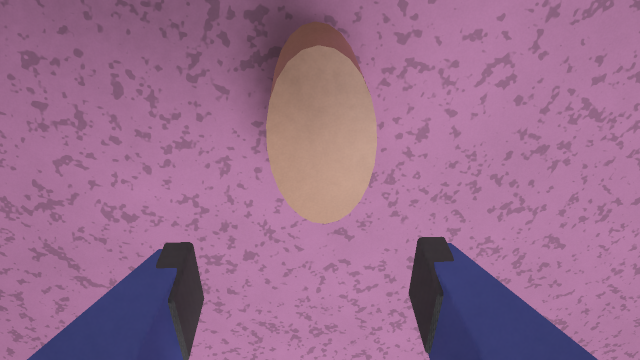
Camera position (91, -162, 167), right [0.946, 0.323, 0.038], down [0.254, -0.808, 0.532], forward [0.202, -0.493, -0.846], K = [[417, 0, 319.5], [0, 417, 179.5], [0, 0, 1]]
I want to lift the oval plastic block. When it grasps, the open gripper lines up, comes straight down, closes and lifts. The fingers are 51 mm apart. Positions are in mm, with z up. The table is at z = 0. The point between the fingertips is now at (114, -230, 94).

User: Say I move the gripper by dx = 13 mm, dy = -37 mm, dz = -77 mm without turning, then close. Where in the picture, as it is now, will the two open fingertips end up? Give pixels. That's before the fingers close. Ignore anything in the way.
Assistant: (250, 211) and (364, 209)

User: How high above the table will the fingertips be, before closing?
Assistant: 17 mm

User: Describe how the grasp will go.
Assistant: A finger catches its edge, and pushes it aside.

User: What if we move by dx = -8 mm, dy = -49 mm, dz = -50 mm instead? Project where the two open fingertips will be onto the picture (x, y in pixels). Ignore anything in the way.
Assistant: (183, 262) and (312, 259)

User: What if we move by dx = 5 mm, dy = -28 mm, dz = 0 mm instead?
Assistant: (199, 347) and (385, 341)

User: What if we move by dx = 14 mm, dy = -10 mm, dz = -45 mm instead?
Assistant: (261, 207) and (407, 204)

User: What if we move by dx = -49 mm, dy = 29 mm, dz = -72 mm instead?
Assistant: (110, 19) and (267, 19)

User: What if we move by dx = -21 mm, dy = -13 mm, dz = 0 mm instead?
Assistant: (103, 290) and (313, 285)
